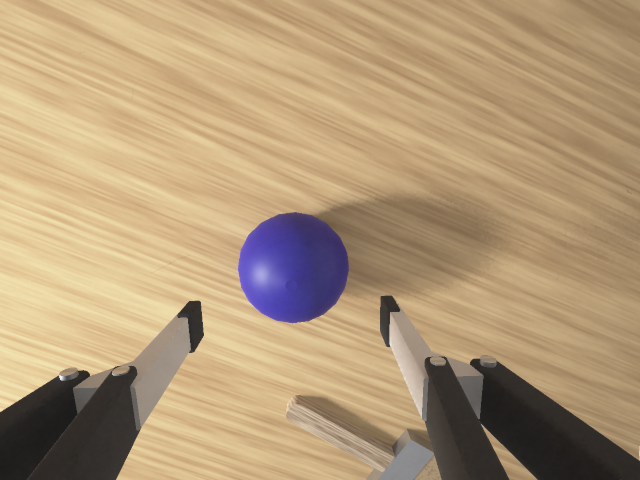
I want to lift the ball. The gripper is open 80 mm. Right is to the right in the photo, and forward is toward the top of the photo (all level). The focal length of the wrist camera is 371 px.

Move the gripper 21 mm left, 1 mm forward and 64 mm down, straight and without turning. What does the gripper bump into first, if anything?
The ball

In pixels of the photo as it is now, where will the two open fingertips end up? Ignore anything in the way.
(196, 273) and (326, 269)

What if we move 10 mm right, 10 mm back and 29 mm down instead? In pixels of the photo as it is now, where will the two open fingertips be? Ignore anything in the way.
(239, 313) and (388, 308)

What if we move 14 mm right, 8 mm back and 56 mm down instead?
(252, 291) and (385, 288)
